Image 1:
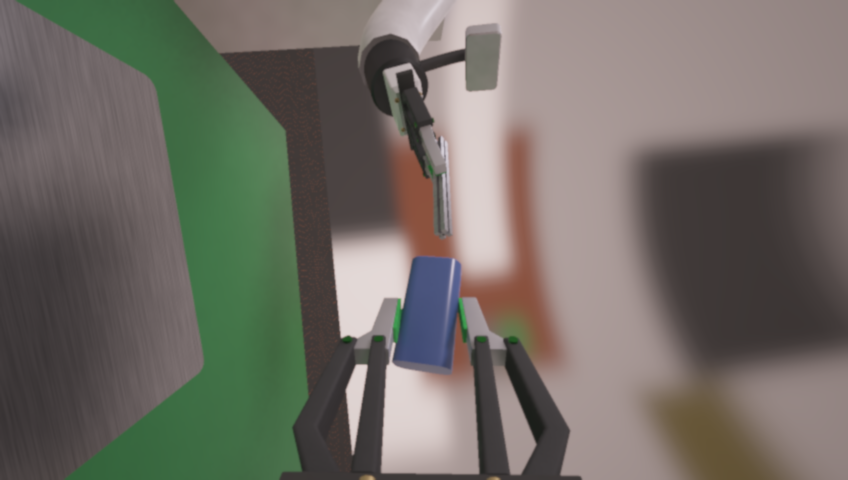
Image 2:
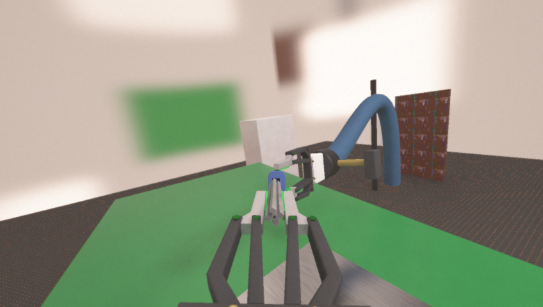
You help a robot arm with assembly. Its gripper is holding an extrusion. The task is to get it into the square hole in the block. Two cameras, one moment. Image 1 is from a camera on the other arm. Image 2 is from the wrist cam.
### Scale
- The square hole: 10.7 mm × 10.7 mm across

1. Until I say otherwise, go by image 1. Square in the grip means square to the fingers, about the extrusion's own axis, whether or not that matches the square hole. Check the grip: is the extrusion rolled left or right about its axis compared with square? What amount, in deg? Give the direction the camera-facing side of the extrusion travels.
Unclear from this view: probably between 60.0° left and 26.0° left. I'd look again from closer, or from another side.
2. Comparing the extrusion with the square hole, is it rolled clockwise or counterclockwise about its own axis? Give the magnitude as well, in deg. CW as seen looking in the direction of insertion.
Unclear from this view: probably between 54.0° clockwise and 20.0° clockwise. I'd look again from closer, or from another side.
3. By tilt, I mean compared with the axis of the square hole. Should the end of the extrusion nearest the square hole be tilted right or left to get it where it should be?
left
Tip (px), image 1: [443, 234]
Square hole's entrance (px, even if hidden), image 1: [438, 266]
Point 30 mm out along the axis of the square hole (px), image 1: [443, 230]
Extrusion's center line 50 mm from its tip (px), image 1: [441, 185]
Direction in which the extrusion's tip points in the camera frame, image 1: [-0.01, 0.83, -0.56]
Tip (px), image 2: [274, 183]
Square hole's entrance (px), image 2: [275, 182]
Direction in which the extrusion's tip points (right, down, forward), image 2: [0.02, -0.06, 1.00]
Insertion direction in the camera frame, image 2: [0.02, 0.08, 1.00]
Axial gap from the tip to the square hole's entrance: 27.3 mm
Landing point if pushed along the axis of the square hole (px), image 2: [274, 182]
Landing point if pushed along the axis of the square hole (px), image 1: [438, 267]
